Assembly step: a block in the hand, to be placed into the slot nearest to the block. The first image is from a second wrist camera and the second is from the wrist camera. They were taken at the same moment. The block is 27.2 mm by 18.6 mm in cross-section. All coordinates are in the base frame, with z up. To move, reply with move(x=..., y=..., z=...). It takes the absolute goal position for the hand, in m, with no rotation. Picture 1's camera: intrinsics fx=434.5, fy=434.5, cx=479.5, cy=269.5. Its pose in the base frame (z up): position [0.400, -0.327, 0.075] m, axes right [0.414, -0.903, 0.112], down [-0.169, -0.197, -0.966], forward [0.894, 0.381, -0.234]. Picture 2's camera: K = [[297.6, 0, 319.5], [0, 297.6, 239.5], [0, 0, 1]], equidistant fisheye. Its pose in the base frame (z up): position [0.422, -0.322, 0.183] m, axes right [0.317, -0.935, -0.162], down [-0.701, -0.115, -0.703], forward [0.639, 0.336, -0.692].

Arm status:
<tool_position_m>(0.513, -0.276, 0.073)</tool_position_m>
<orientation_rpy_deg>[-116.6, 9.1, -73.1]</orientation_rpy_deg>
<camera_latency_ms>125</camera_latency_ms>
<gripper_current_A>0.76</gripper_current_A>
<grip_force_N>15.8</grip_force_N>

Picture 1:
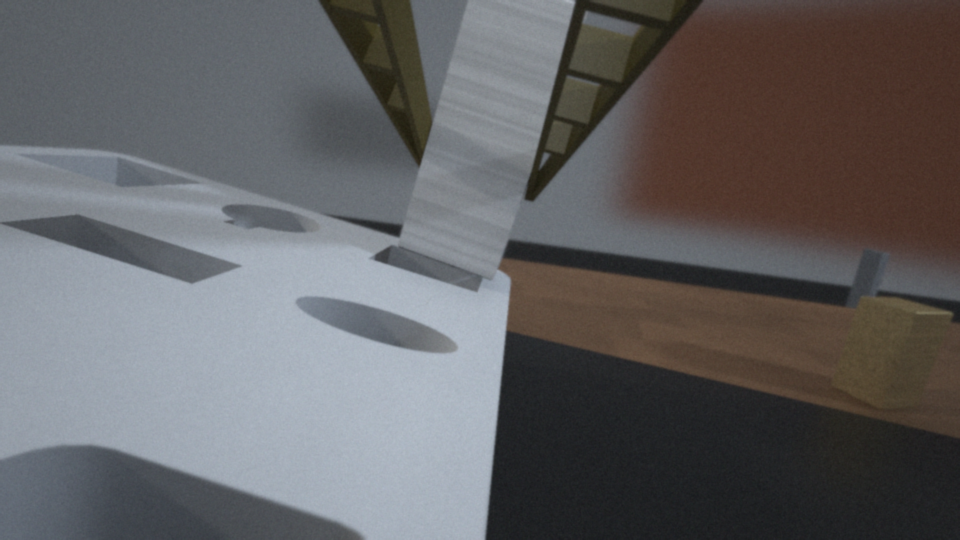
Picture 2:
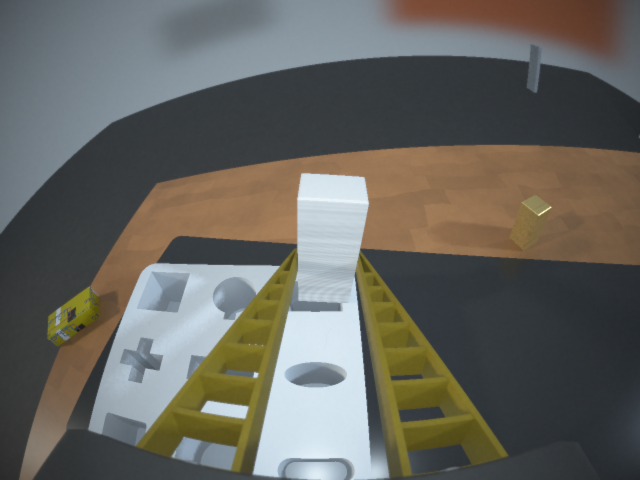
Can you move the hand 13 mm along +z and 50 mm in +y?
move(x=0.513, y=-0.226, z=0.086)
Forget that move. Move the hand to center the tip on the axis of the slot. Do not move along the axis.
move(x=0.509, y=-0.272, z=0.074)
